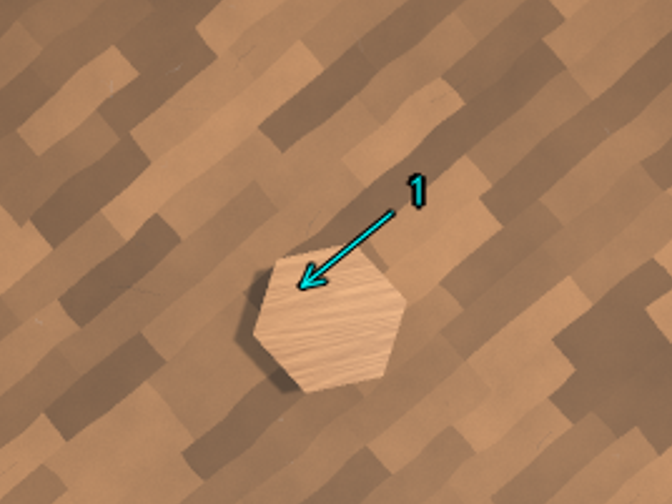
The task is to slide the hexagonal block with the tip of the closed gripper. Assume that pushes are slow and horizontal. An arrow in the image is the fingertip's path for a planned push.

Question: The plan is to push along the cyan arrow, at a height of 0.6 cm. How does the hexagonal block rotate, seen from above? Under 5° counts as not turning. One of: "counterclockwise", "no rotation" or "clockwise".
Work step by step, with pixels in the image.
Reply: The push goes from (391, 213) to (302, 286).
In the image, it goes mostly left.
The center of mass is at (326, 321).
The push's line passes above the center of mass.
Pushing left, above the center of mass, turns it counterclockwise.
Answer: counterclockwise
